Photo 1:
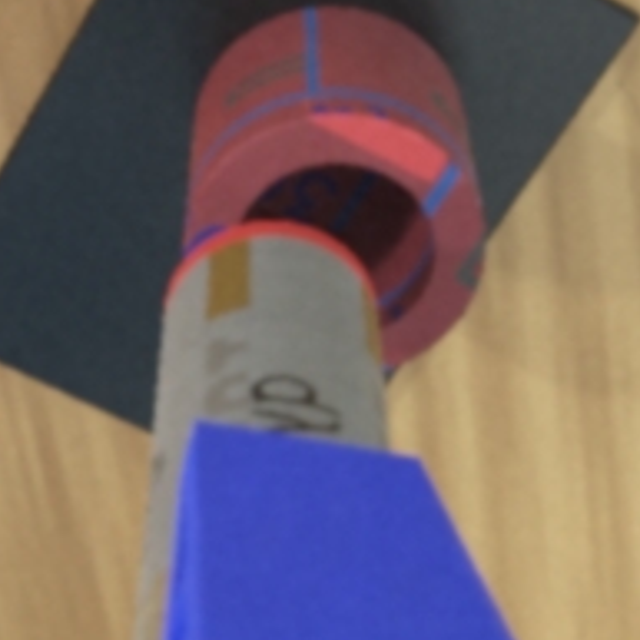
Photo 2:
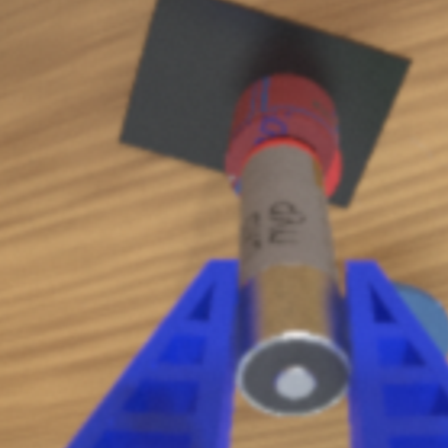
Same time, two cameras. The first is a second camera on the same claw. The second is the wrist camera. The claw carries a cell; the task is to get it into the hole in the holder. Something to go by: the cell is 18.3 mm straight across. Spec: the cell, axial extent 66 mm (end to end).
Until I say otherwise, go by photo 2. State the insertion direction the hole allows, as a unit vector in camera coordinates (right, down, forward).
[0.01, -0.48, 0.88]

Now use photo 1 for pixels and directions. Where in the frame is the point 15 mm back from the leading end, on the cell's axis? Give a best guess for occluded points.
(271, 401)

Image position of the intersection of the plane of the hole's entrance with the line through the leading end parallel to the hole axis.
(271, 244)

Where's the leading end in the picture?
(271, 315)

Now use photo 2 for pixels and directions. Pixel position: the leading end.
(281, 174)

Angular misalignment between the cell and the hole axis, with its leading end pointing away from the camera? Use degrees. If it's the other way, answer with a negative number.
0

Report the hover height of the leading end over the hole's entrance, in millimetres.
13.1 mm

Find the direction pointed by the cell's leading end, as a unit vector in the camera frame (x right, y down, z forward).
[-0.04, -0.48, 0.88]

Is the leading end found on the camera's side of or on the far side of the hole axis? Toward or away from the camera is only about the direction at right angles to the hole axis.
Camera's side

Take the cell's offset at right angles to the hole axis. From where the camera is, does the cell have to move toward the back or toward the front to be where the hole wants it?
back

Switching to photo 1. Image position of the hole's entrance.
(335, 253)

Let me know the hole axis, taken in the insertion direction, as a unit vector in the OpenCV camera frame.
[0.01, -0.48, 0.88]

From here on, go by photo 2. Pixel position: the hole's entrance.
(283, 168)

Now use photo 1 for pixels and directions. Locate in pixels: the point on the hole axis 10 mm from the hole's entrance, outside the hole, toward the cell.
(337, 307)

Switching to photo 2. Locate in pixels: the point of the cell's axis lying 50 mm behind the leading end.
(290, 317)

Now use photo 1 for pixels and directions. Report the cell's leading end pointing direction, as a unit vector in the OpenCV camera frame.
[0.00, -0.44, 0.90]

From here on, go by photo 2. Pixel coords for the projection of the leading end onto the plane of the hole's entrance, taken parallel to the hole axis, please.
(282, 147)
